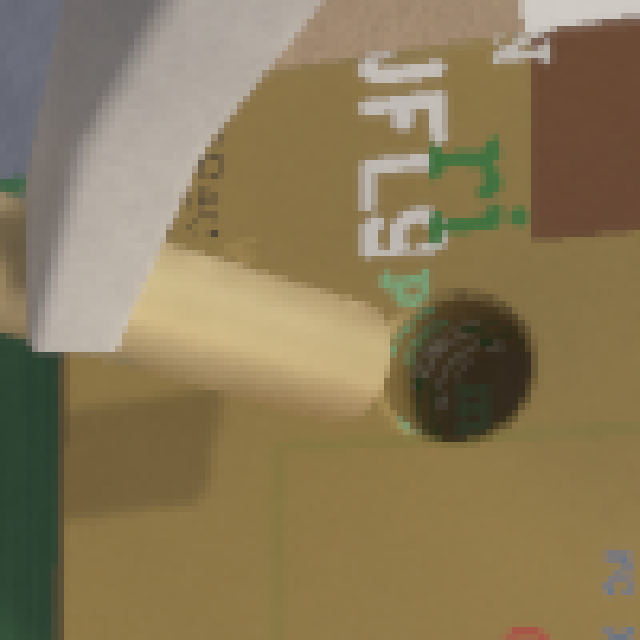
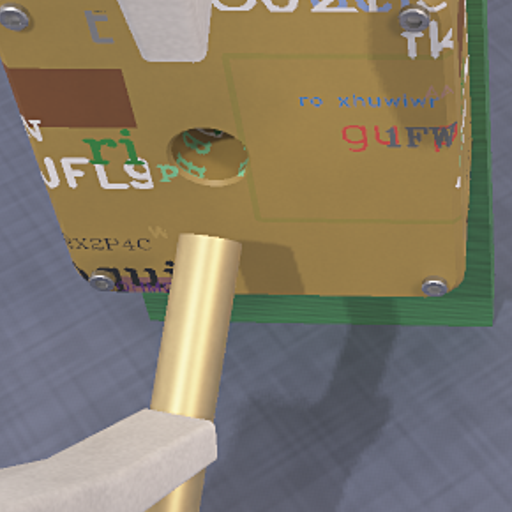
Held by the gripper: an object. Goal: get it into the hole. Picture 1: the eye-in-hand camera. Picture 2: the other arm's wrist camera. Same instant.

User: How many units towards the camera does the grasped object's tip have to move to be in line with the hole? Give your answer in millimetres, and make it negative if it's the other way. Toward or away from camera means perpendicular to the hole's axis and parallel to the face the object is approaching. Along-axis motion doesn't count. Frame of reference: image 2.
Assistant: 4.8
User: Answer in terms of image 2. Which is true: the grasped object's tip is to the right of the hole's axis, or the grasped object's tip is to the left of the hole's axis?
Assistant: Right
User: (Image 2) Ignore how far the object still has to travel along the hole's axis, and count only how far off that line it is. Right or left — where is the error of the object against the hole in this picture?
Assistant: Right
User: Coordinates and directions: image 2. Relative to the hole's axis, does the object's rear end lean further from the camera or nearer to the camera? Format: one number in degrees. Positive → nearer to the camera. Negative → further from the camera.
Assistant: -33
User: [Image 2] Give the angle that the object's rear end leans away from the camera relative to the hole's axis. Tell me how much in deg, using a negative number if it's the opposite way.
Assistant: 33
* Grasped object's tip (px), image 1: (348, 363)
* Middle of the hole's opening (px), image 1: (453, 368)
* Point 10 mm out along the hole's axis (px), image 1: (424, 347)
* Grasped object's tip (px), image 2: (210, 239)
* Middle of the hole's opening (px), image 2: (209, 157)
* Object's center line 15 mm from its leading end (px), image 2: (195, 329)
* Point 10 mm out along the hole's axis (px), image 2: (199, 201)
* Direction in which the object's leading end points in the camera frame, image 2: [0.14, -0.98, 0.17]
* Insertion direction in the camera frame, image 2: [0.05, -0.73, 0.68]
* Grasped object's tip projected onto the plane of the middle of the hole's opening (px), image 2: (223, 179)
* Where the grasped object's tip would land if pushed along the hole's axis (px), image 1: (390, 390)
